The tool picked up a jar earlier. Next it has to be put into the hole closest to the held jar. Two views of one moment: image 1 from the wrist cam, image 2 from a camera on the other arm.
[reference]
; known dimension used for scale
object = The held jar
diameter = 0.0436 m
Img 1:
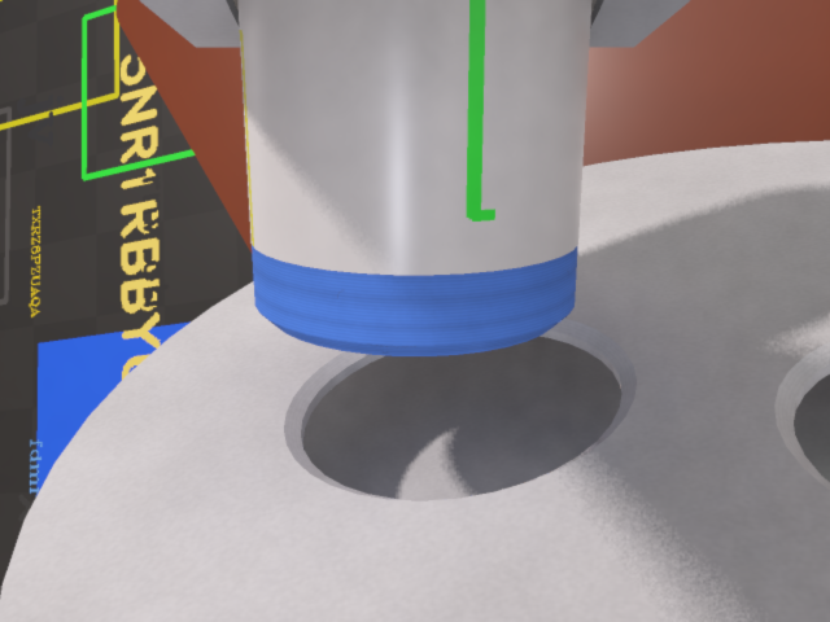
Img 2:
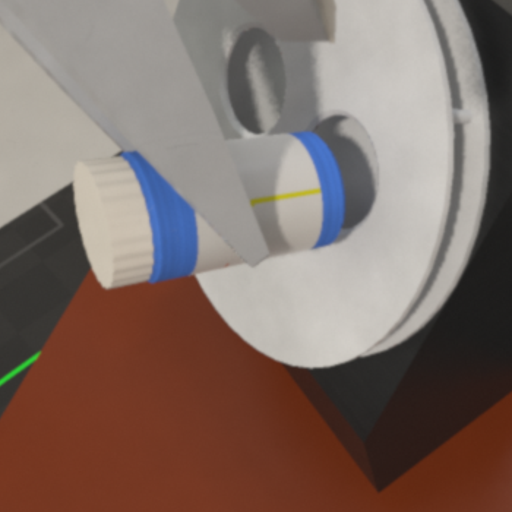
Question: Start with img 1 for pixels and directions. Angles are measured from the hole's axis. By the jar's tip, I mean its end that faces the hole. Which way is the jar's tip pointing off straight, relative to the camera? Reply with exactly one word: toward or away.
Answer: toward
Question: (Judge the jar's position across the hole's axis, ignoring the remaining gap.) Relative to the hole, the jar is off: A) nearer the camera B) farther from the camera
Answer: B
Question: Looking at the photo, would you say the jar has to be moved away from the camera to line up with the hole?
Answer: No
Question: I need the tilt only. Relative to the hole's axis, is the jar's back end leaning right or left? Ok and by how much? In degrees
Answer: right, 11°
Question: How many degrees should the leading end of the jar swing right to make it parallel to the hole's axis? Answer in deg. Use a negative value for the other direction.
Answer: 11
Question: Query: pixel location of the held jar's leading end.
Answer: (415, 308)
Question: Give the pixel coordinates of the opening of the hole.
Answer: (456, 389)
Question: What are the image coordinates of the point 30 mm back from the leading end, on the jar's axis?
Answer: (415, 85)
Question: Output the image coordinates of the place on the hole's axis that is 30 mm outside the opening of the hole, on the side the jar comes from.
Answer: (418, 183)
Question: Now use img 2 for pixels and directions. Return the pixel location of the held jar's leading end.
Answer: (318, 188)
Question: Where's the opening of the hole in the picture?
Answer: (335, 172)
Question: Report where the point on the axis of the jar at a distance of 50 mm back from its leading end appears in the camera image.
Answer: (188, 210)
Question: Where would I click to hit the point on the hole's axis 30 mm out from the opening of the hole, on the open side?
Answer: (272, 176)
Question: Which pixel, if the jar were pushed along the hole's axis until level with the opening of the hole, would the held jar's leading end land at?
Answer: (340, 187)
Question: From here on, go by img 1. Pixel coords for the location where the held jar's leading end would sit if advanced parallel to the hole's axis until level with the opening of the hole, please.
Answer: (428, 376)
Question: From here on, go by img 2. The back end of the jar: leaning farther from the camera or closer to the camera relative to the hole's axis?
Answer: farther
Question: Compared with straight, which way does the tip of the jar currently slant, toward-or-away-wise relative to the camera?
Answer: Toward the camera
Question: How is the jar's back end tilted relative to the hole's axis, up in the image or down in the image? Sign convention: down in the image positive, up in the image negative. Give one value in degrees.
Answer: 5
